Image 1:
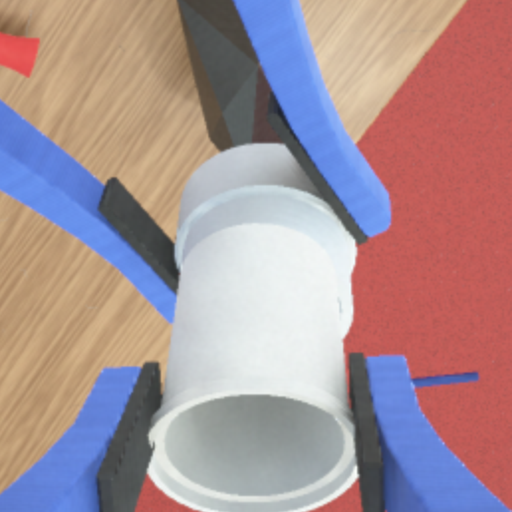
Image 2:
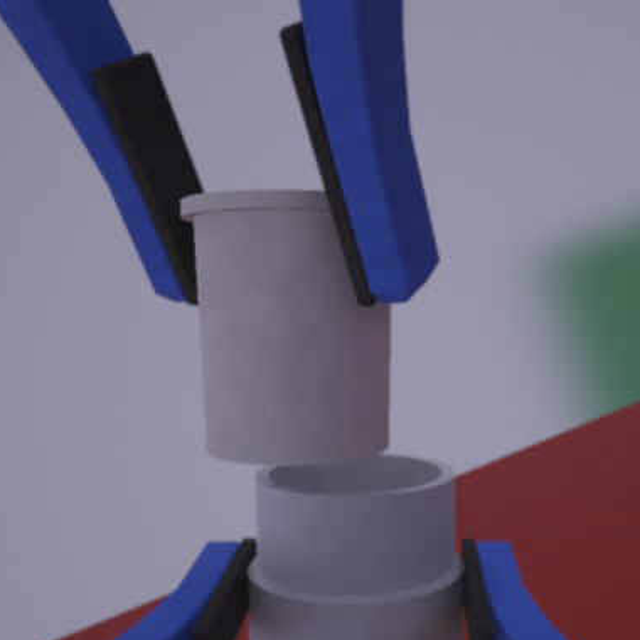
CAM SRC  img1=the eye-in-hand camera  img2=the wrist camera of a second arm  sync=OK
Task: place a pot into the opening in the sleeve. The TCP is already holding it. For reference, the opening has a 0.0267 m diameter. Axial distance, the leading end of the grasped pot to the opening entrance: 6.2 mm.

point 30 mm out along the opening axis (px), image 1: [262, 464]
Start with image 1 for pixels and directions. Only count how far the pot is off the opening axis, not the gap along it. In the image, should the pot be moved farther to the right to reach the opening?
Yes
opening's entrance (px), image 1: [264, 314]
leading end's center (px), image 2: [299, 446]
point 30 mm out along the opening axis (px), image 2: [354, 274]
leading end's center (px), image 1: [258, 282]
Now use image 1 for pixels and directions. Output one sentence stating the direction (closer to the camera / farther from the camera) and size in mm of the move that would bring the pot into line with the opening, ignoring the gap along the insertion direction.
Move it 14.0 mm farther from the camera.
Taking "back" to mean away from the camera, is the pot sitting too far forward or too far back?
too far forward
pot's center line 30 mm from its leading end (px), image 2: [294, 223]
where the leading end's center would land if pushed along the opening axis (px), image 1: [259, 254]
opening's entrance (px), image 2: [356, 471]
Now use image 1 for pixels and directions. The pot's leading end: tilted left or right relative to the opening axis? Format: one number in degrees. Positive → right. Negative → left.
0
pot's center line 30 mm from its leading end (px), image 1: [255, 443]
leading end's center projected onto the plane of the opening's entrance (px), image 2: [300, 490]
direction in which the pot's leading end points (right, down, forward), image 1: [-0.03, -0.64, 0.76]
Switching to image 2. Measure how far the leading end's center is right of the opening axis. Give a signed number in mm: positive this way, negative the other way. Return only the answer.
-8.2
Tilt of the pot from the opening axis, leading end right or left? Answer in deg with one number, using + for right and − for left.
0
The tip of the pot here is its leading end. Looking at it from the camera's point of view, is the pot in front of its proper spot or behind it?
front
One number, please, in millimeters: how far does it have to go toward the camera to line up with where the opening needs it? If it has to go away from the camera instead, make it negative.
-11.5 mm
